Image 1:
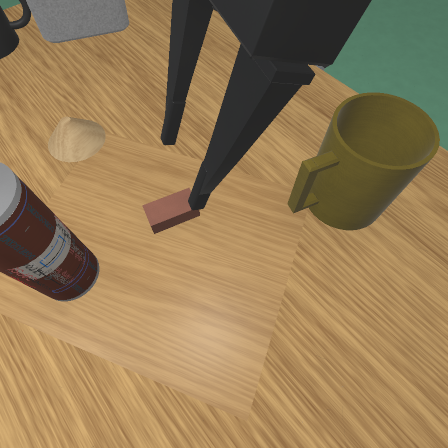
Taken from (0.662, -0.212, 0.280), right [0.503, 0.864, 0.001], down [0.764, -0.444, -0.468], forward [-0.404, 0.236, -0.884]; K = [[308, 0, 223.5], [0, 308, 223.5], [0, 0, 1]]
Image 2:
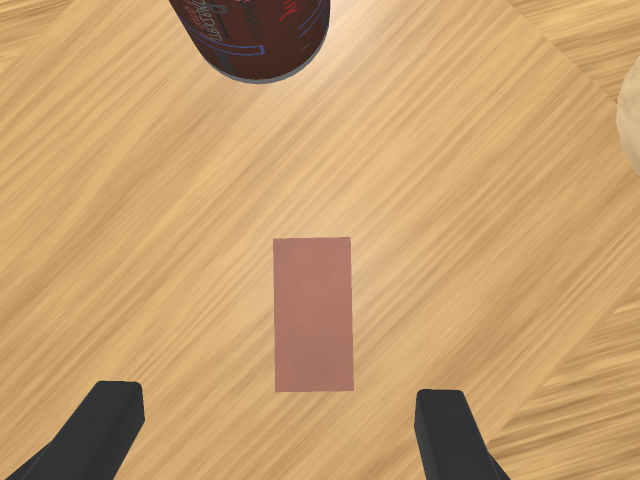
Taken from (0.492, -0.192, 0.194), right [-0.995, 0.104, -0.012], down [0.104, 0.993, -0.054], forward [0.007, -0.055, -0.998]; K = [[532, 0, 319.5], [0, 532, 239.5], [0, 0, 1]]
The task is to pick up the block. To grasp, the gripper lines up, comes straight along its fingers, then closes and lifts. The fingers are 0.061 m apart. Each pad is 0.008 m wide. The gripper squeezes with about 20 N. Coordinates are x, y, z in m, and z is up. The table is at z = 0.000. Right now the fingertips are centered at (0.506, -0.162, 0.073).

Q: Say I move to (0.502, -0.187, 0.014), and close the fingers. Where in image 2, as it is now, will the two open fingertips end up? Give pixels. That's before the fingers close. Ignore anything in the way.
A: (209, 284) and (389, 288)

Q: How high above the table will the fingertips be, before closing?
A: 0.014 m

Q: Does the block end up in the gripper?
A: Yes
